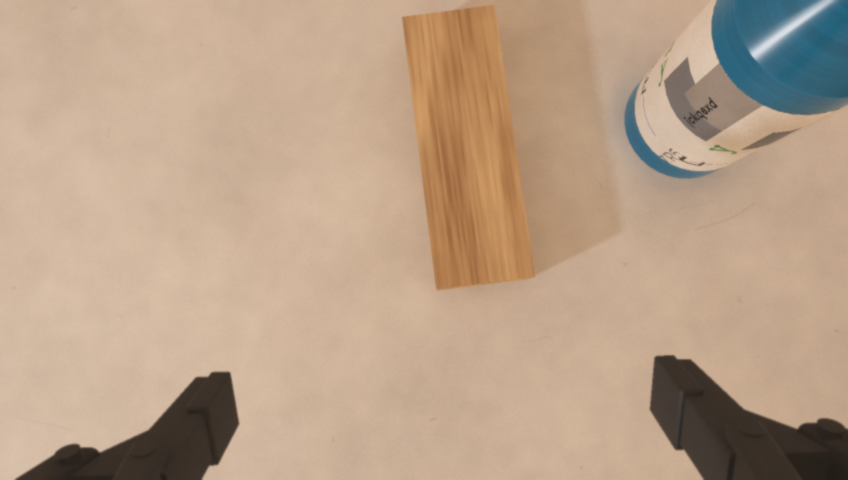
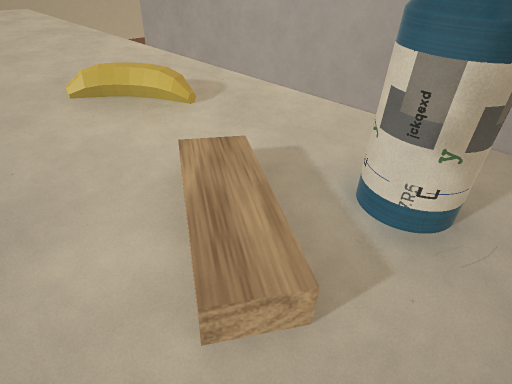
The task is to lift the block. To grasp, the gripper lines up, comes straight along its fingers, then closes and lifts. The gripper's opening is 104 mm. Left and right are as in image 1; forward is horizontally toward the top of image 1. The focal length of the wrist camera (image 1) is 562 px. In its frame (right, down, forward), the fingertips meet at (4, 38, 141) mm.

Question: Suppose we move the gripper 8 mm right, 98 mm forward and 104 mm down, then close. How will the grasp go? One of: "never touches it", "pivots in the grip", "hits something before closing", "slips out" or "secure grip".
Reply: secure grip

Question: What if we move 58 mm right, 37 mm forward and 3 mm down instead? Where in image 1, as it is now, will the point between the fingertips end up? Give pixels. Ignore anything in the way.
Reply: (662, 243)

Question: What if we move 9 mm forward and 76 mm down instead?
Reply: (440, 340)
